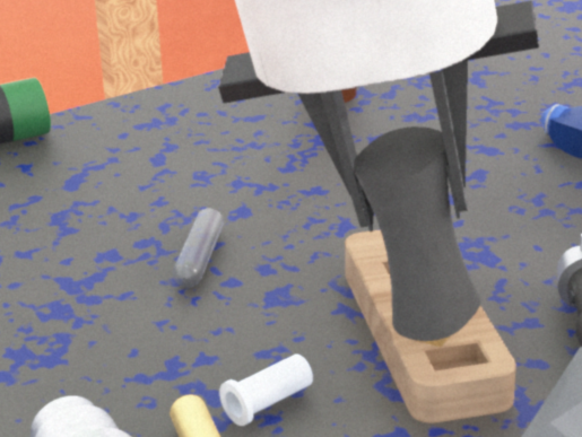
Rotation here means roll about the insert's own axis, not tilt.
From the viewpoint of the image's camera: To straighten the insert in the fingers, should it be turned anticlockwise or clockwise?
anticlockwise
